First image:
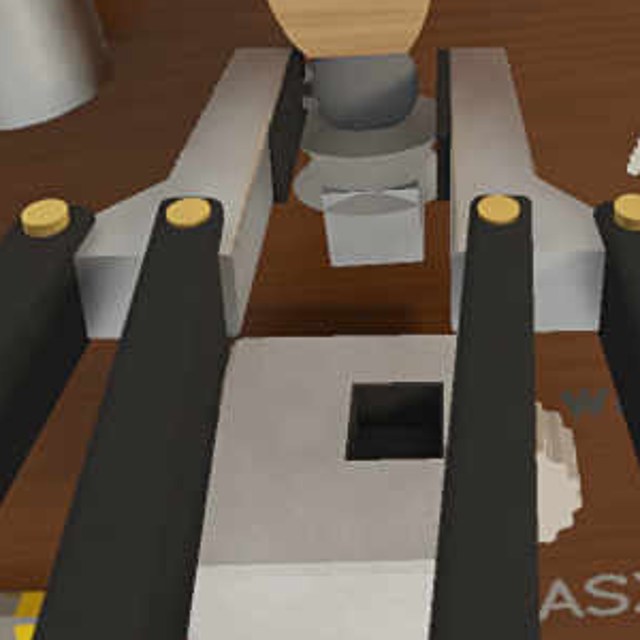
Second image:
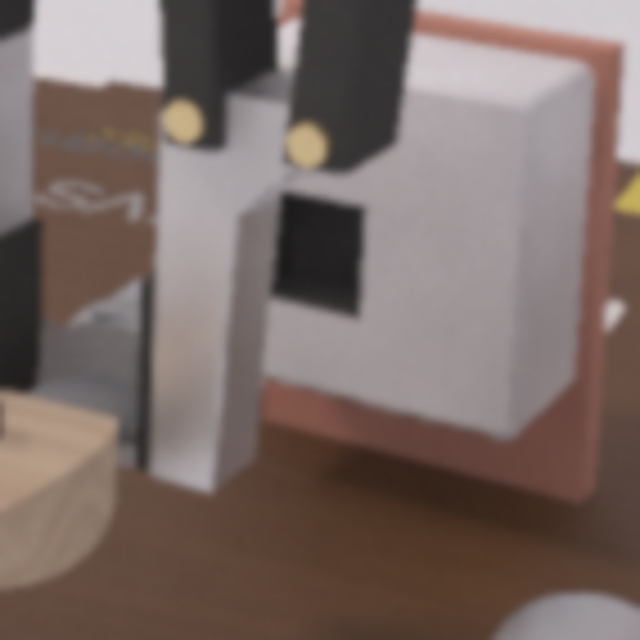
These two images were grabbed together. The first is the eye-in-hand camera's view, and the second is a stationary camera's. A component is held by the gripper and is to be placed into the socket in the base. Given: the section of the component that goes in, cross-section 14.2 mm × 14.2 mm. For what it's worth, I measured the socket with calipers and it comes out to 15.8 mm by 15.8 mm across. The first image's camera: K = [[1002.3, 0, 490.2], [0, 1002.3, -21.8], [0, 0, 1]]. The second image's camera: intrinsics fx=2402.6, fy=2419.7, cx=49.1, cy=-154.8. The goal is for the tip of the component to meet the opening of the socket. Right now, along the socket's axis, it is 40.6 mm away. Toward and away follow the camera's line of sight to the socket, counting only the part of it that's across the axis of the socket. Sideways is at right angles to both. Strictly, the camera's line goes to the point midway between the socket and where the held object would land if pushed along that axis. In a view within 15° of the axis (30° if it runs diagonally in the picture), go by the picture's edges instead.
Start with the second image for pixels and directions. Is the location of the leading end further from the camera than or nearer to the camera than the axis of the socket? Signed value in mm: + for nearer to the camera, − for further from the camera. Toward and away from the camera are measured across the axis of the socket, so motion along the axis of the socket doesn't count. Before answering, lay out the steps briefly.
The second image: leading end at (187, 340), socket at (310, 251)
The first image: leading end at (380, 235), socket at (396, 419)
Let g be the gap along the axis, d the offset away from the second image's camera, and s the offset downward in the second image
s ≈ 1.2 mm
In the second image it looks 19.5 mm out along the axis: 0.51 g + 0.86 d = 19.5
In the first image it looks -2.0 mm across the axis (right is positive): 0.8 d - 0.6 s = -2.0
Solving: g = 40.9 mm, d = -1.6 mm
Answer: +1.6

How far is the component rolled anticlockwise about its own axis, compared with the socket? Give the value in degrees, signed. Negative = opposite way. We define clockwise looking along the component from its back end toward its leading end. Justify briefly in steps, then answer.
Across its leading end, its midline runs from (185, 390) to (190, 290)
Matched to the socket, that would run from (185, 390) to (190, 290)
So it's rolled about 0°
Answer: 0
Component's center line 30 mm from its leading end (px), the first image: (362, 73)
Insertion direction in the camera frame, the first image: [-0.02, 0.91, 0.41]
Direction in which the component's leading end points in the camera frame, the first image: [0.04, 0.90, 0.43]
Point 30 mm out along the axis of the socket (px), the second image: (212, 313)
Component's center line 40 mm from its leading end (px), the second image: (41, 447)
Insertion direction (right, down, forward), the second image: [0.53, -0.13, 0.84]
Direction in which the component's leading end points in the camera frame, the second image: [0.47, -0.13, 0.87]
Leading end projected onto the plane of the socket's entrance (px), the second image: (322, 253)
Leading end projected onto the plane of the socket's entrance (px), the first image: (385, 420)

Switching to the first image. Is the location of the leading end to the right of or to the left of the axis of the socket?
Left

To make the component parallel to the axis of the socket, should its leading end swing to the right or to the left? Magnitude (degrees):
Left, 4 degrees

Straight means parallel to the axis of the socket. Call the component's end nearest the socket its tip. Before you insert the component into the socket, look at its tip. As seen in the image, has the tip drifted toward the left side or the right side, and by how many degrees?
The right side, 4 degrees
